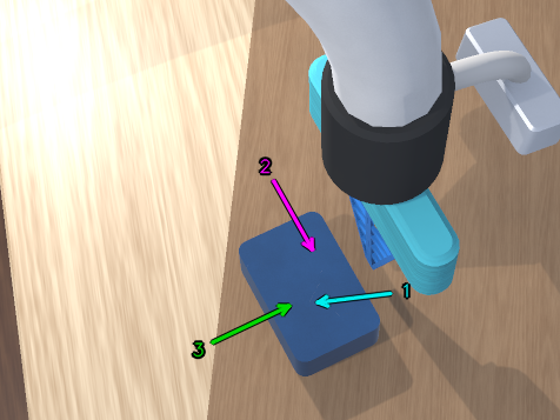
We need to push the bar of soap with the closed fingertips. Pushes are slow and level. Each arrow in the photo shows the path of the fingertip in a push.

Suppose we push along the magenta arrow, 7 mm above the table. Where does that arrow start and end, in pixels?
From (273, 181) to (312, 249)

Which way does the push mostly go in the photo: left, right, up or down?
down

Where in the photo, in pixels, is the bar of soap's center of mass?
(308, 293)

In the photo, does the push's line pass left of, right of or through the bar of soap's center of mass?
Right of it

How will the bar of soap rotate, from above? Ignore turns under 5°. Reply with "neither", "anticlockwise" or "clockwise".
clockwise
